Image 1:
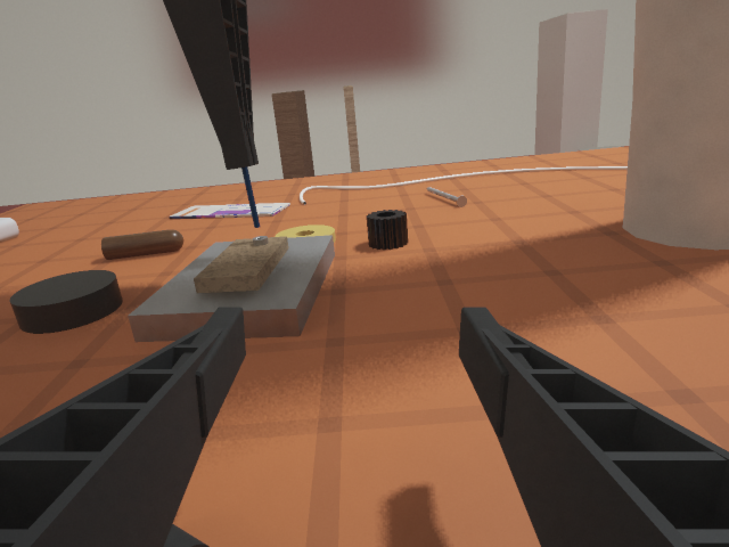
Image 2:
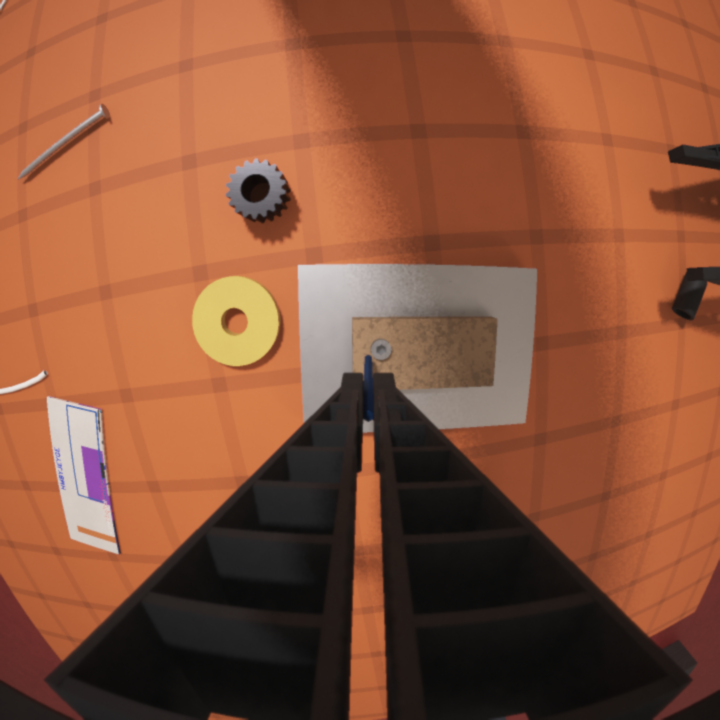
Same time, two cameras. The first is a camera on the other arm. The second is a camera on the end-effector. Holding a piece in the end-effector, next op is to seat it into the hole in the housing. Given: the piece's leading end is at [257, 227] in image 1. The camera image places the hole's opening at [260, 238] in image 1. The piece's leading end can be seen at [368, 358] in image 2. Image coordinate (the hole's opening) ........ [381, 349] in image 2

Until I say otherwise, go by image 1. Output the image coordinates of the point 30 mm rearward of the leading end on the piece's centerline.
[245, 174]
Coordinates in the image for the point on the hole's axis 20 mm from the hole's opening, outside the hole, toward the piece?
[254, 202]
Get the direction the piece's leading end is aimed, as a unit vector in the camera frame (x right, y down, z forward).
[0.16, 0.95, 0.28]
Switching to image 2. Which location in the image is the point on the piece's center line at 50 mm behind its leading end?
[368, 410]
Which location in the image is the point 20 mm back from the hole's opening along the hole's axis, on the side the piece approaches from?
[387, 361]
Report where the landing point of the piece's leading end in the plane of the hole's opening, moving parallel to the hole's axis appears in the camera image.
[367, 355]
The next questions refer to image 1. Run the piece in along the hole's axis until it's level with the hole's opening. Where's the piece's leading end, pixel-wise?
[258, 235]
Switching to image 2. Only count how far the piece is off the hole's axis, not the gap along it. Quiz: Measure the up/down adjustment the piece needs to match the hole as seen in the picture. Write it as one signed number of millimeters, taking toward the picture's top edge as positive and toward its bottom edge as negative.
+2 mm
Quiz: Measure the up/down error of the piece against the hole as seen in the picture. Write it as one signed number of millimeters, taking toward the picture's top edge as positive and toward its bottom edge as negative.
-2 mm
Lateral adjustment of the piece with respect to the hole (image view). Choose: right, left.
Right
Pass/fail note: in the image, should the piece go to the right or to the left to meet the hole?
To the right
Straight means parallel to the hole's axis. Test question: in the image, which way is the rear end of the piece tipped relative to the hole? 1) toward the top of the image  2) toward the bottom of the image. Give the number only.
2
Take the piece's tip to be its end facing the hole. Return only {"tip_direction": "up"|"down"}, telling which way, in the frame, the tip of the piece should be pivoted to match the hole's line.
{"tip_direction": "down"}
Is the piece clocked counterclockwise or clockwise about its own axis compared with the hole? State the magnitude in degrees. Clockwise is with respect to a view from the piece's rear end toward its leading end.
Can't tell exactly from this view: probably between 19° clockwise and 10° counterclockwise. I'd look again from closer, or from another side.
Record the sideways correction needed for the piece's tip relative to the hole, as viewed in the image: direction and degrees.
Left, 4°
